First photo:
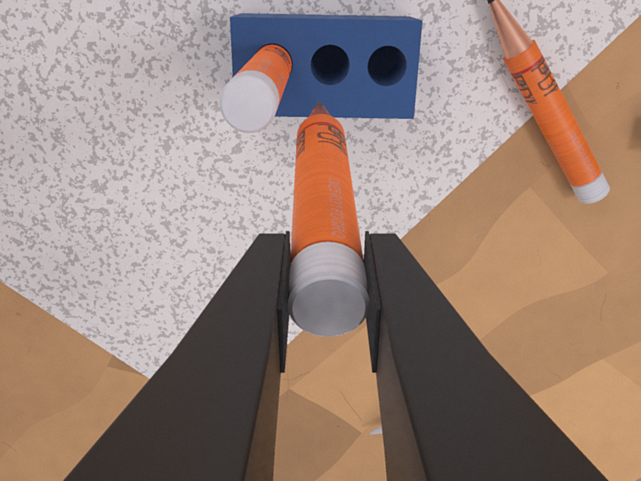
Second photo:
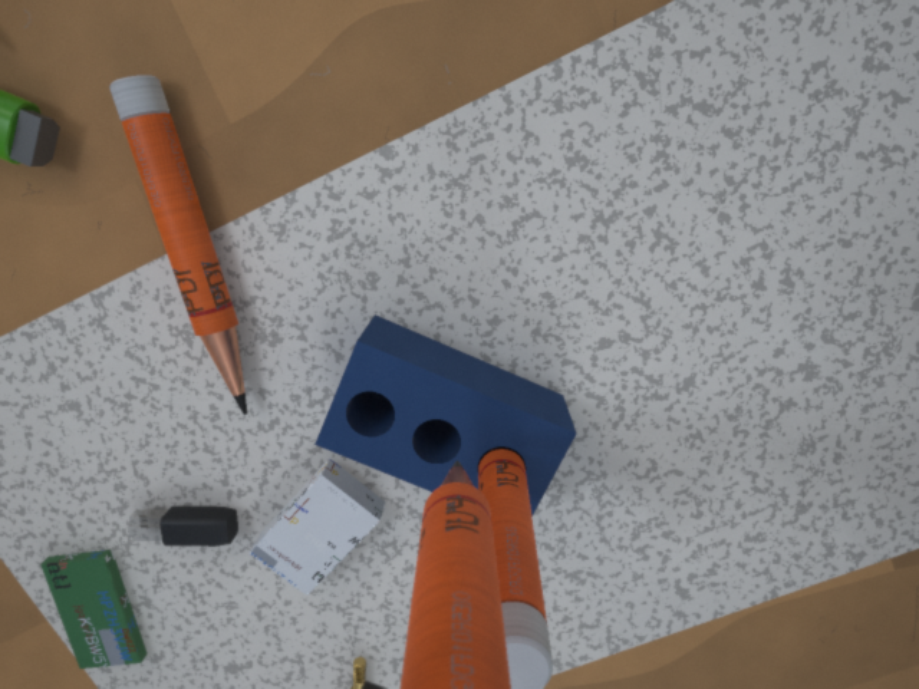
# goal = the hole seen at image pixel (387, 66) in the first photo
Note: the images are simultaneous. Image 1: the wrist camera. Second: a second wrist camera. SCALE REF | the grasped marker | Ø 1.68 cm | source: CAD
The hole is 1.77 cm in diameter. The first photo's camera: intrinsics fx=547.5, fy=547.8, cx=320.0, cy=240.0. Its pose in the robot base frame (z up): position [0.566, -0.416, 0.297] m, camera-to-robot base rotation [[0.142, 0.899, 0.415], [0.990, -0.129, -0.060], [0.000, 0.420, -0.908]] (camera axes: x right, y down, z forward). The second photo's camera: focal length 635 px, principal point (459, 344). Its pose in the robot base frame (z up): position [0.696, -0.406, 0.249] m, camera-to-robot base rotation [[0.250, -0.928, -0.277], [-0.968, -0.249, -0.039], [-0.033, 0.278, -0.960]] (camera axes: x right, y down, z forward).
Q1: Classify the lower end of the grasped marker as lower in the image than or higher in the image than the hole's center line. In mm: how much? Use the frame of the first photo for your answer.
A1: lower, 10 mm

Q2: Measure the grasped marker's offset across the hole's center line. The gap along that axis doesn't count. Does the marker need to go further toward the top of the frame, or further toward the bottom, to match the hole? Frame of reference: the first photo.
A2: Further toward the top

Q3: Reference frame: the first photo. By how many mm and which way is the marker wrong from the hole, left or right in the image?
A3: 31 mm left

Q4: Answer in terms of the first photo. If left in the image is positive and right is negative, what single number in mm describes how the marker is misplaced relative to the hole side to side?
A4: +31 mm

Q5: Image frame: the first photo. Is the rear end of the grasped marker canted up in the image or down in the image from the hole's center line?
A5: down

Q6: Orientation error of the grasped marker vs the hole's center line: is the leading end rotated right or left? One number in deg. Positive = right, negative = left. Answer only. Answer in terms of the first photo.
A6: -1

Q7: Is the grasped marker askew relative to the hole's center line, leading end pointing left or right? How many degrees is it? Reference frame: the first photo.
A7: left, 1°
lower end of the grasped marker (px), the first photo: (319, 103)
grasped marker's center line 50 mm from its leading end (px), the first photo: (321, 152)
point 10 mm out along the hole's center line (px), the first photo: (389, 69)
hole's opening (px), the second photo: (370, 414)
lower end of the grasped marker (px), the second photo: (457, 463)
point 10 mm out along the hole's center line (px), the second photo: (365, 425)
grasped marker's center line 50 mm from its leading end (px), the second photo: (456, 538)
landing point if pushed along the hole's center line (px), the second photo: (460, 421)
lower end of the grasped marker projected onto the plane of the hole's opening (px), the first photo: (319, 89)

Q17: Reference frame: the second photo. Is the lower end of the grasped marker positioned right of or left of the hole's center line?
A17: right
